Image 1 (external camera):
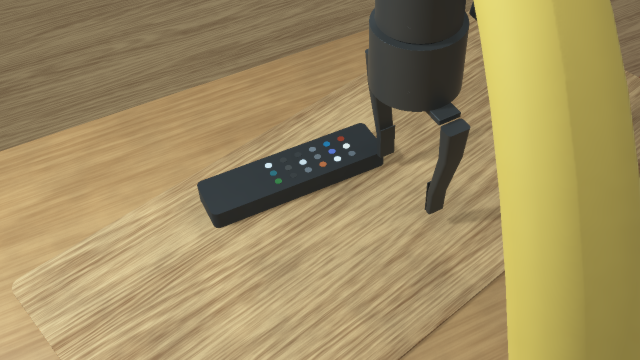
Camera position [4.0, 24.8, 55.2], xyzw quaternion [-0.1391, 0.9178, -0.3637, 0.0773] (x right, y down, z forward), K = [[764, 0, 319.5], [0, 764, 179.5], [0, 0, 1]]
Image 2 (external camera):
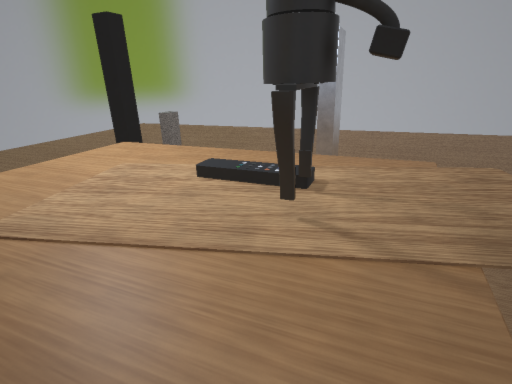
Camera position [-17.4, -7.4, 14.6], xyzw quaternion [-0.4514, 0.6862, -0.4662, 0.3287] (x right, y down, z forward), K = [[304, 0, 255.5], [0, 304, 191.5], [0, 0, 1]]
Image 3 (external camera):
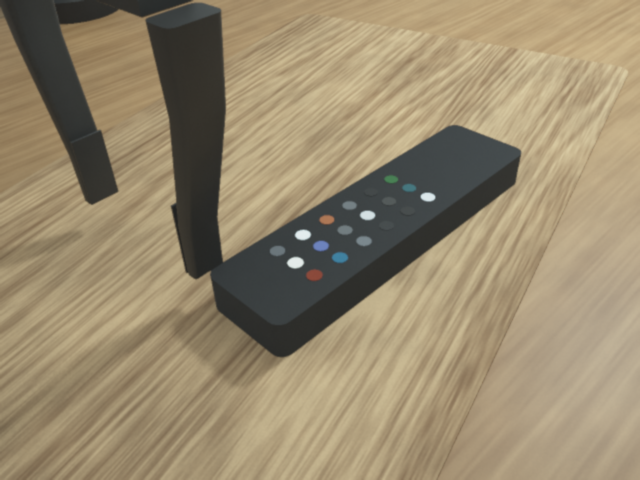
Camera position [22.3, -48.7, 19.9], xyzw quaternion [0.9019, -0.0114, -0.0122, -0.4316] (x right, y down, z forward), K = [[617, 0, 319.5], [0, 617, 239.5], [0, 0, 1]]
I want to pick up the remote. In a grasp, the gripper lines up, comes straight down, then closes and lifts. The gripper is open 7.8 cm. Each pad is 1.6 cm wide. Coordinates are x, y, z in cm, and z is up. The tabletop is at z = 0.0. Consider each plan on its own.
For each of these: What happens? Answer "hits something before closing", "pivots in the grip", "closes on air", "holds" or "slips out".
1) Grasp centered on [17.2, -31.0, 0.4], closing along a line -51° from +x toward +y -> closes on air
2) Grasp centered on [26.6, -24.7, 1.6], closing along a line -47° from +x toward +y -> hits something before closing
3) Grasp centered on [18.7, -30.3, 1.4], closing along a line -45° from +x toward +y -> holds
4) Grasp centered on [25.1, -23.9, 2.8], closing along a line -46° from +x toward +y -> closes on air
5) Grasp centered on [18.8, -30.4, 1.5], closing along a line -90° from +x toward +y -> hits something before closing
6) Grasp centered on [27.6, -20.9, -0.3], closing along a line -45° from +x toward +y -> hits something before closing
